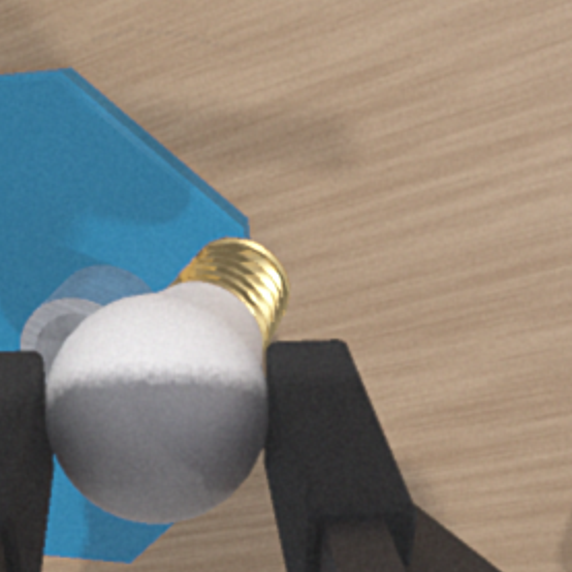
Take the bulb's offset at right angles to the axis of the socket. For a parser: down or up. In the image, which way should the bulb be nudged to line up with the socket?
down

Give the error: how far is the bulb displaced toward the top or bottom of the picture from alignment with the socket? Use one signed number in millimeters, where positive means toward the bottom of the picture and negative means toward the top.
-19.8 mm

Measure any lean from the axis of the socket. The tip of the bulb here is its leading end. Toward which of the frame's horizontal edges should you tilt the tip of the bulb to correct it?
Toward the bottom edge

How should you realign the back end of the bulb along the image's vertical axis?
Tilt it up

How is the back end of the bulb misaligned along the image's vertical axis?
Tilted down

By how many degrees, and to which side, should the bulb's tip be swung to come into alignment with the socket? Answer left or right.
8 degrees, left

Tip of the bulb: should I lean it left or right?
Left.

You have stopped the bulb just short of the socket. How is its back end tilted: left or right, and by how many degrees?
Left, 8°

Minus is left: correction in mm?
-26.4 mm

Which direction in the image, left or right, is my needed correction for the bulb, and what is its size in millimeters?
Left, 26.4 mm
